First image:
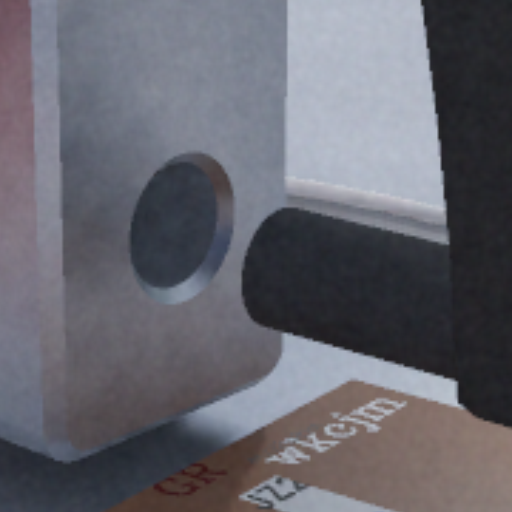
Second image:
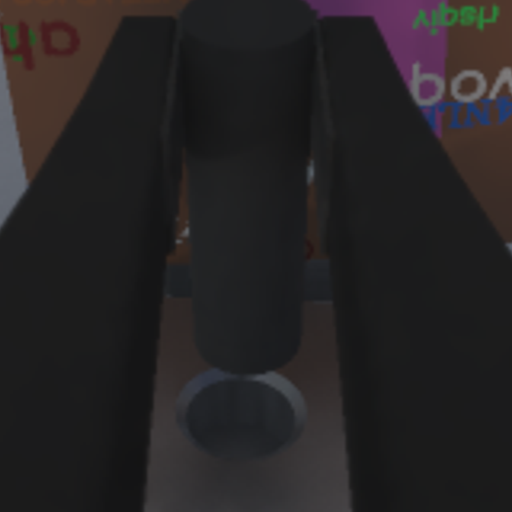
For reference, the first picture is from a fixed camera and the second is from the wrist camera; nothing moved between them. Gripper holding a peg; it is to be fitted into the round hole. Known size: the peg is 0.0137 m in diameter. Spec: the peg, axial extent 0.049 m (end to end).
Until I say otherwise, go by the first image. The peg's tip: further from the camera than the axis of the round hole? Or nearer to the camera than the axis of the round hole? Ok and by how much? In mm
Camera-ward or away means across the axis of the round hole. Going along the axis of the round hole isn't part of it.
Further, 0.3 mm

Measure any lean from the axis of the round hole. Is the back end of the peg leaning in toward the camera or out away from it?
away
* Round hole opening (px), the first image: x=183, y=228
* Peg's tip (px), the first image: x=279, y=267
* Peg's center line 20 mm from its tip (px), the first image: x=428, y=306
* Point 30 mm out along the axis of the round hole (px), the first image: x=388, y=286
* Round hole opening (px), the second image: x=241, y=411
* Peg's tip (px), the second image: x=247, y=336
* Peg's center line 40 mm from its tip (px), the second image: x=247, y=86
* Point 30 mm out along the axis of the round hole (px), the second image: x=251, y=262
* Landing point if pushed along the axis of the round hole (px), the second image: x=242, y=404
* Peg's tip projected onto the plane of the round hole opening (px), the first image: x=182, y=239

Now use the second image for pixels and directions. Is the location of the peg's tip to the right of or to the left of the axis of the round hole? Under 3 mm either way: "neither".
neither
